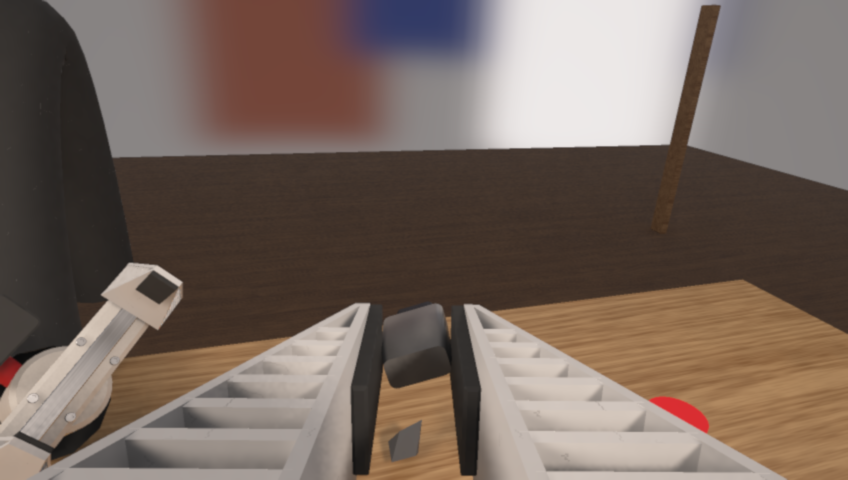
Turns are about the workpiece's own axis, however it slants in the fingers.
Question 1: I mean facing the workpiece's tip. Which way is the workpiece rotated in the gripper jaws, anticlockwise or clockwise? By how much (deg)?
clockwise, 17°

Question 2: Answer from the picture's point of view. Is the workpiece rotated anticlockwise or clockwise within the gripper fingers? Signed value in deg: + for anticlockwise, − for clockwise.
+17

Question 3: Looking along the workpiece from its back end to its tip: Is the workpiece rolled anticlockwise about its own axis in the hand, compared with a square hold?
yes

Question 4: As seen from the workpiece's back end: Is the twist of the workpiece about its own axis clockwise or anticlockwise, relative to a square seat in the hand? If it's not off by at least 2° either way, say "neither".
anticlockwise
